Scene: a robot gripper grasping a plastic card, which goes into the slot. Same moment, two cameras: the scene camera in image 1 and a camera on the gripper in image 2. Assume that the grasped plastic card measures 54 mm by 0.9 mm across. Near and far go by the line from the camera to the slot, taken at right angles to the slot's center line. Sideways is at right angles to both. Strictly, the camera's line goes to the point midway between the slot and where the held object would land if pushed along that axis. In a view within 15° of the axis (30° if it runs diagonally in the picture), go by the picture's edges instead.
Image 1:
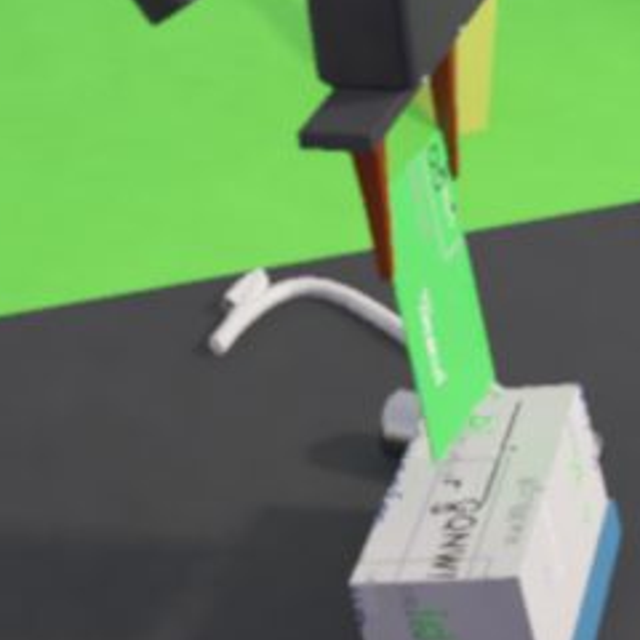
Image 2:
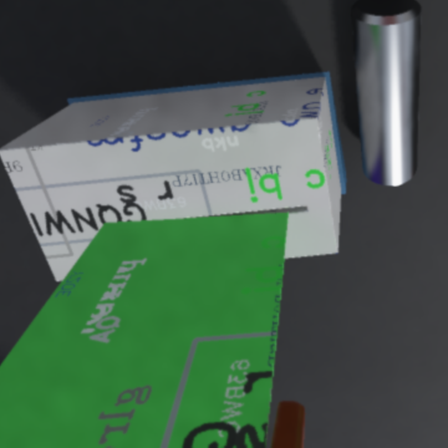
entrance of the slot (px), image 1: [500, 449]
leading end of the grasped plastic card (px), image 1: [465, 421]
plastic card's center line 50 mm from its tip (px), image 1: [432, 272]
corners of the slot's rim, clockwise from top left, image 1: [515, 402], [521, 401], [485, 501], [478, 502]
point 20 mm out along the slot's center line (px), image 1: [487, 393]
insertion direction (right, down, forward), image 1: [0.22, 0.94, 0.26]
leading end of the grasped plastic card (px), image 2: [198, 218]
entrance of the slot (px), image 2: [225, 217]
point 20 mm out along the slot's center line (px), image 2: [208, 253]
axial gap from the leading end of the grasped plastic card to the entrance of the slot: 12.6 mm
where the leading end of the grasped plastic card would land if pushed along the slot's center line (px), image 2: [209, 197]
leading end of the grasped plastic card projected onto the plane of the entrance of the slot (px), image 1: [474, 457]

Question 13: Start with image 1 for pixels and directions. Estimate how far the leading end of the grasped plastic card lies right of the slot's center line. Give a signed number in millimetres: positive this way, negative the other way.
-8.6

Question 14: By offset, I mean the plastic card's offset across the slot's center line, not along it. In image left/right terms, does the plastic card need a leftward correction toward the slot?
No

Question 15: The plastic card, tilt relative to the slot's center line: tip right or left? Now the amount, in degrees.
left, 1 deg

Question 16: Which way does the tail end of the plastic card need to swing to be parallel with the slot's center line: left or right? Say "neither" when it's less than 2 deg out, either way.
neither

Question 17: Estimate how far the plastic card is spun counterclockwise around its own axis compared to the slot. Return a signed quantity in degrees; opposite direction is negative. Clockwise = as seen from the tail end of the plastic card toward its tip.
-6

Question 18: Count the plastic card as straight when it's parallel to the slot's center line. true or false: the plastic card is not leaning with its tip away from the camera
true

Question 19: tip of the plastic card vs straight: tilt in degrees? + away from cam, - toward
-4°

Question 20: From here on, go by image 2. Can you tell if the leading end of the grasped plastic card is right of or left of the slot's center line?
left
